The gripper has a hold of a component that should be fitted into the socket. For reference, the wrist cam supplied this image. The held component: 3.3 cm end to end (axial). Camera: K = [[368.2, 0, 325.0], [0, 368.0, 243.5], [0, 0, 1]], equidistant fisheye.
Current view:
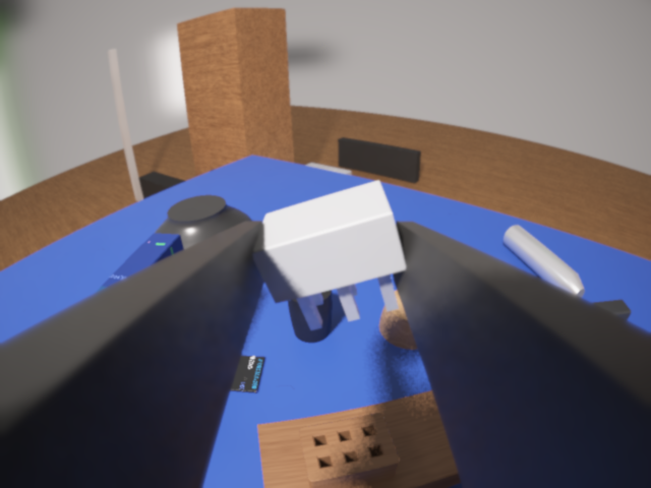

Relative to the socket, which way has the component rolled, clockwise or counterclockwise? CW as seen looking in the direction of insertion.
clockwise
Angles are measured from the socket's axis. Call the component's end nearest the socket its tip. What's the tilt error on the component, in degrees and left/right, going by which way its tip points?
16° right
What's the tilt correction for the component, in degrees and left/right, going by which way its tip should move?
16° left
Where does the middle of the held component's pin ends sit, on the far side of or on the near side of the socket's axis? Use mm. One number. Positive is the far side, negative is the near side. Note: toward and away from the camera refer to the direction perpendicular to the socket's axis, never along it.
5
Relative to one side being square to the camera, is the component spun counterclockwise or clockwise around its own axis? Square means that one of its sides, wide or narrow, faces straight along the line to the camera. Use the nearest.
clockwise
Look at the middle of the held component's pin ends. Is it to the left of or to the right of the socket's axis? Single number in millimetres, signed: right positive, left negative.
0
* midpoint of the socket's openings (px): (348, 445)
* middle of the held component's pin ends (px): (352, 304)
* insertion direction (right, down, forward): [0.03, 0.86, 0.51]
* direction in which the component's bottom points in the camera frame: [0.31, 0.84, 0.45]
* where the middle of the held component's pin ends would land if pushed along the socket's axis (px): (349, 436)
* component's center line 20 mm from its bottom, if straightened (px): (353, 251)
